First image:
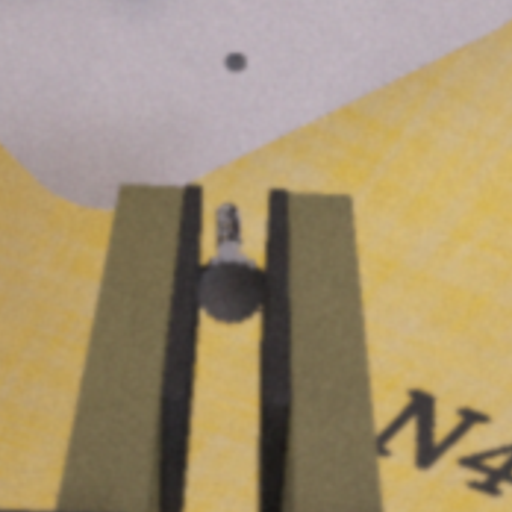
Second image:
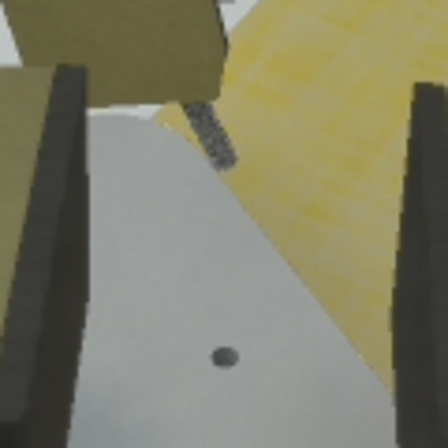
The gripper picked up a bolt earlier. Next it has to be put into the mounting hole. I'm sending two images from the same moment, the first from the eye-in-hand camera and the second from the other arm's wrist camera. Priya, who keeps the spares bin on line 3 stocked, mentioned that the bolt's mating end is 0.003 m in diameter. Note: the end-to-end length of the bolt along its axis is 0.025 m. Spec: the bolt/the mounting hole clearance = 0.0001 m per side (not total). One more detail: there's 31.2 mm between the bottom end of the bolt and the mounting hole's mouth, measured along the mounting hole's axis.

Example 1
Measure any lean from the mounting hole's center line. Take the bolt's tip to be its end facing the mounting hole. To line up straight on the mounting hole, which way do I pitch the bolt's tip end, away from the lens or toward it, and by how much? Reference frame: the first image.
Toward the lens, 22°

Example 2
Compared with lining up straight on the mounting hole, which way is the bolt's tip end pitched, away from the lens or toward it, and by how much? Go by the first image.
Away from the lens, 22°

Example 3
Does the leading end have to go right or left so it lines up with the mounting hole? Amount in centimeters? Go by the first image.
0.0 cm

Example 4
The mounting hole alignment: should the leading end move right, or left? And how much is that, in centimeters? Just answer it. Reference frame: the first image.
0.0 cm

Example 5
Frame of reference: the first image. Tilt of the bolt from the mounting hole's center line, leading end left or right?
left

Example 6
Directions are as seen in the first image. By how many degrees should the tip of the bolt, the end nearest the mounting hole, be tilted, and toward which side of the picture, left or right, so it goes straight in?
2° to the right
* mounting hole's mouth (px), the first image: (236, 62)
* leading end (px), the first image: (228, 214)
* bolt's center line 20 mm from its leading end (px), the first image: (230, 275)
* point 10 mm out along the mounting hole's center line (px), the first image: (233, 107)
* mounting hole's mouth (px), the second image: (225, 357)
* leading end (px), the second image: (226, 162)
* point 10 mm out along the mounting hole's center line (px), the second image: (225, 299)
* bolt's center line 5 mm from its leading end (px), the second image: (207, 127)
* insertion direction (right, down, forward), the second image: [-0.02, 0.65, 0.76]
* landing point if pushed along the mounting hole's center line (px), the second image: (225, 357)
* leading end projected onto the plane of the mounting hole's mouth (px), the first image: (236, 62)
